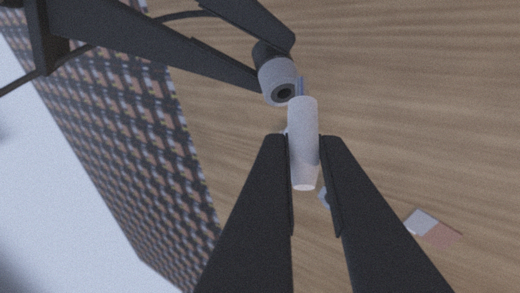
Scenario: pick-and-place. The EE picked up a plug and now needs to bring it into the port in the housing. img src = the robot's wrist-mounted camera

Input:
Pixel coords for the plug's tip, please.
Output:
[301, 79]
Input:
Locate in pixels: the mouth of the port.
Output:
[284, 93]
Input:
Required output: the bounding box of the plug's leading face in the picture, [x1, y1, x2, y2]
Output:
[296, 75, 307, 82]
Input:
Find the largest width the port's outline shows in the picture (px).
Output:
15 px
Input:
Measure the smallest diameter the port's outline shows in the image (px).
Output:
10 px
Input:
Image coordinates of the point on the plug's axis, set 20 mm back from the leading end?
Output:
[302, 125]
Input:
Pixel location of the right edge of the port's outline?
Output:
[291, 90]
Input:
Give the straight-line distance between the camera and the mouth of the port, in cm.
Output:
12.2 cm
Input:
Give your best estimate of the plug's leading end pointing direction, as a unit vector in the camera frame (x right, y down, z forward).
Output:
[0.04, -0.92, 0.40]
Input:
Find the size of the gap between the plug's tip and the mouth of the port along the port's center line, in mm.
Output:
1.6 mm
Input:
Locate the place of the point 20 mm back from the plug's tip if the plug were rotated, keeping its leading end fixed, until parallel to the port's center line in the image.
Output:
[318, 119]
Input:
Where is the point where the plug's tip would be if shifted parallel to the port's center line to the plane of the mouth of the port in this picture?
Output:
[300, 76]
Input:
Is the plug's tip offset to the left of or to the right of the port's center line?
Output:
Right
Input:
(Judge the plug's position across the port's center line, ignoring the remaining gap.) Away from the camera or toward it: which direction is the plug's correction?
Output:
Away from the camera.
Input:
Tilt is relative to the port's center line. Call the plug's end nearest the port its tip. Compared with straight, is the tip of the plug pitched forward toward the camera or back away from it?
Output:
The tip is pitched forward toward the camera.
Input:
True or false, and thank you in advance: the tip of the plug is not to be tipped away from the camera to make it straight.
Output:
False
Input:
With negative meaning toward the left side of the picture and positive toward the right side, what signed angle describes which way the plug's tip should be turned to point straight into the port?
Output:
-17°
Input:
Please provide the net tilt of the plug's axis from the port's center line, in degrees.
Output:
17°
